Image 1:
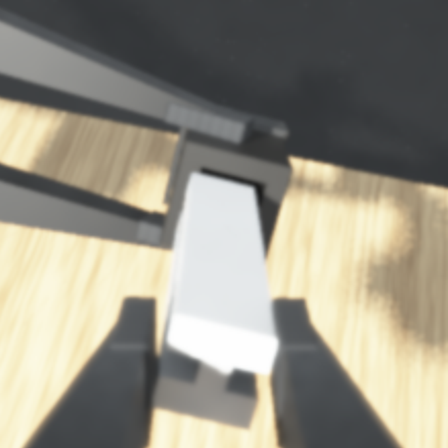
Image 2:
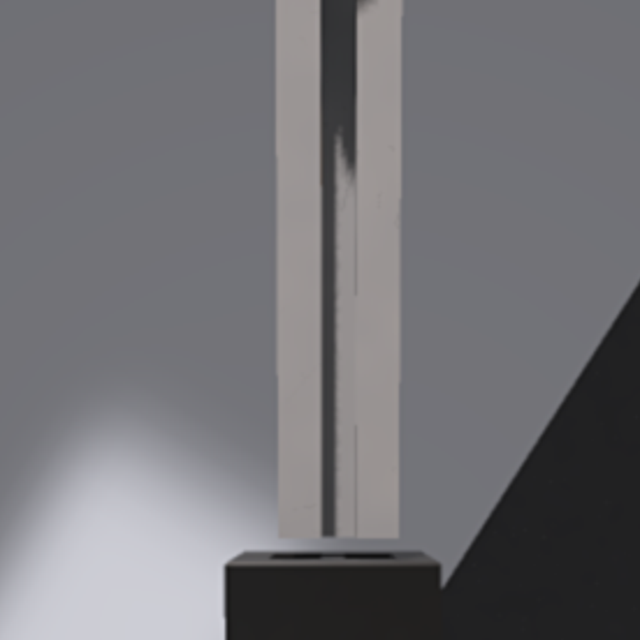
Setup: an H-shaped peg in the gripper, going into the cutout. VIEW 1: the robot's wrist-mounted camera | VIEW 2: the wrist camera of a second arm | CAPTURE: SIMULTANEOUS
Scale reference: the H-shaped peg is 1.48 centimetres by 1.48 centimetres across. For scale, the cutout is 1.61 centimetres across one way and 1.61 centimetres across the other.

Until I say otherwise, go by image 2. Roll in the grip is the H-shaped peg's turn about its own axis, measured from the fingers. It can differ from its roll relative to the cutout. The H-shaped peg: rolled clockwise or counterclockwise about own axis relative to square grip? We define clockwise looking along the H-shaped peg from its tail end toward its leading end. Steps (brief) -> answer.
Across its leading end, its midline runs from (281, 536) to (395, 536)
Square in the fingers, that would run from (282, 536) to (392, 535)
So it's rolled about 14° clockwise
Final answer: Clockwise

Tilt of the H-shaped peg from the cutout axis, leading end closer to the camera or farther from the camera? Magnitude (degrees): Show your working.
If it were straight, the H-shaped peg would be seen about 88° from end-on
It's seen about 88° from end-on
Its tail end leans 88 - 88 = 0°
Final answer: 0°

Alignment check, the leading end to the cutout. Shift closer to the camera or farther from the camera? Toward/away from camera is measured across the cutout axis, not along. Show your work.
Image 2: leading end at (338, 536), cutout at (332, 555)
Image 1: leading end at (214, 209), cutout at (225, 207)
Let g be the gap along the axis, d the offset away from image 2's camera, and s the offset to the right in image 2
s ≈ 0.7 mm
In image 2 it looks 2.6 mm out along the axis: 1.0 g + 0.05 d = 2.6
In image 1 it looks -2.6 mm across the axis (right is positive): 0.96 d - 0.29 s = -2.6
Solving: g = 2.7 mm, d = -2.5 mm
Final answer: Farther
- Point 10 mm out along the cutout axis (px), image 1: (225, 217)
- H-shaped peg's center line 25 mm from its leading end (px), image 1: (214, 239)
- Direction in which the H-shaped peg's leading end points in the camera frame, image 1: [-0.01, -0.31, 0.95]
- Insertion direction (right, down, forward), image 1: [-0.01, -0.31, 0.95]
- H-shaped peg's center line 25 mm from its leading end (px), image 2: (338, 341)
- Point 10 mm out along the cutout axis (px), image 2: (332, 480)
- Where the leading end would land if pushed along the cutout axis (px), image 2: (338, 556)
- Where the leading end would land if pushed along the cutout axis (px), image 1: (214, 207)
